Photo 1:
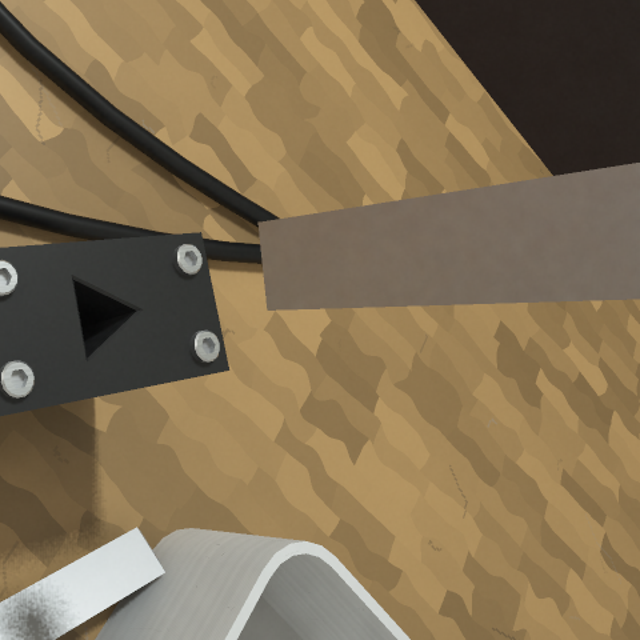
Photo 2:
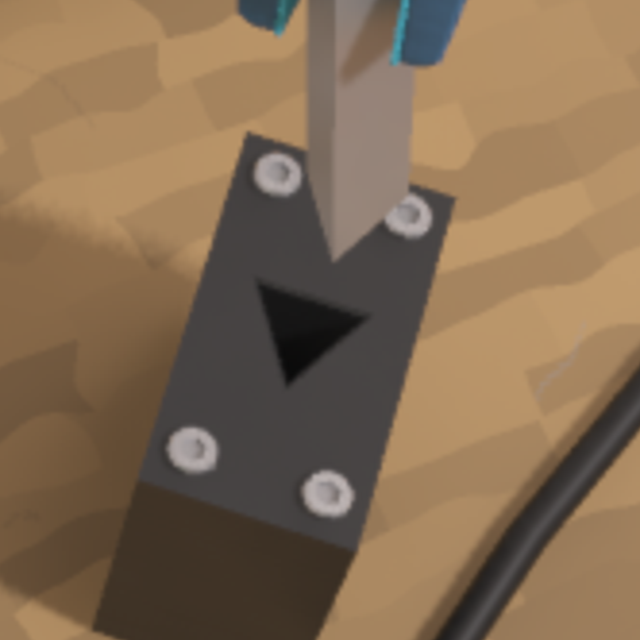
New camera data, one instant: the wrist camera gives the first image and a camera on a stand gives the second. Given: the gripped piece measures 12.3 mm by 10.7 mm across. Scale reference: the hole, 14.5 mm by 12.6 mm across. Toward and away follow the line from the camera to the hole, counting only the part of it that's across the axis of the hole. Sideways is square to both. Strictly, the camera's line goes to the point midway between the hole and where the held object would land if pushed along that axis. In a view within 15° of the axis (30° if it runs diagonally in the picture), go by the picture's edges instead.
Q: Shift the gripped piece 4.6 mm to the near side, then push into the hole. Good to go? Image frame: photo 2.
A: Not yet. That move goes the wrong way. Swing the gripped piece's rear end 8° right and 4° to the far side, pivoting on its tip. Move the gripped piece 4.6 mm to the far side. Then push it straight in.
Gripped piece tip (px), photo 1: (277, 264)
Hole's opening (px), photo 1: (101, 315)
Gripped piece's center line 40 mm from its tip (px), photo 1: (571, 237)
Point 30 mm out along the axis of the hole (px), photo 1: (198, 284)
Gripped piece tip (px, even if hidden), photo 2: (349, 211)
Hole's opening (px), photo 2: (303, 326)
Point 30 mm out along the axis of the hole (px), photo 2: (341, 224)
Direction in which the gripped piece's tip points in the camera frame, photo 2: [0.12, 0.50, 0.86]
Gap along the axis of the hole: 42.6 mm
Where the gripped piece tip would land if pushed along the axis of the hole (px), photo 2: (294, 358)
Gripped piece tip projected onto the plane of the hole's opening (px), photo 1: (122, 312)
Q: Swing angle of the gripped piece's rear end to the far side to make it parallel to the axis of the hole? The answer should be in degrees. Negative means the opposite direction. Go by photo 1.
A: -2
